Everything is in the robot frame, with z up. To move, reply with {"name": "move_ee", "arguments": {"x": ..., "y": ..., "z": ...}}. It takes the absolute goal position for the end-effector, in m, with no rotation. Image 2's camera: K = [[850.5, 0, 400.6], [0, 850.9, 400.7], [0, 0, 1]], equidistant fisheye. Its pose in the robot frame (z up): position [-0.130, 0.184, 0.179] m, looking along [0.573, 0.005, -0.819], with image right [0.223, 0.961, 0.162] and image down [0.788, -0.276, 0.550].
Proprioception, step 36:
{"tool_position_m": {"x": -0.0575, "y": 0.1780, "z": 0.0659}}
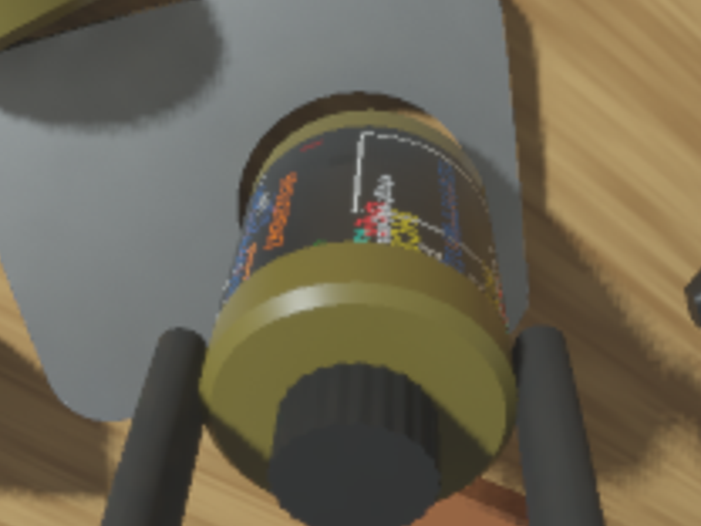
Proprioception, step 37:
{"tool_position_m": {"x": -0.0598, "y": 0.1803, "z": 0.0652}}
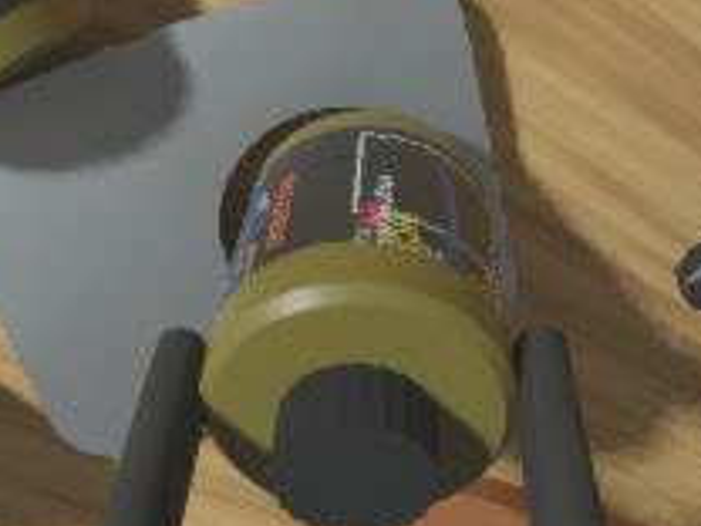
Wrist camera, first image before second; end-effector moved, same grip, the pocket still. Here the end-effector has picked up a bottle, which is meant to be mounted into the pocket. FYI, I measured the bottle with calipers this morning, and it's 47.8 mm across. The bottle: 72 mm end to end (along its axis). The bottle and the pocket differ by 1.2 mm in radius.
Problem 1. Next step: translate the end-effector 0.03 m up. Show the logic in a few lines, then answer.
Now at {"x": -0.0598, "y": 0.1803, "z": 0.0652}
Move by {"x": 0.0000, "y": 0.0000, "z": 0.0300}
x: -0.0598 + 0.0000 = -0.0598
y: 0.1803 + 0.0000 = 0.1803
z: 0.0652 + 0.0300 = 0.0952
Final answer: {"name": "move_ee", "arguments": {"x": -0.0598, "y": 0.1803, "z": 0.0952}}
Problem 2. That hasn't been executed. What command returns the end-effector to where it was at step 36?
{"name": "move_ee", "arguments": {"x": -0.0575, "y": 0.1780, "z": 0.0659}}
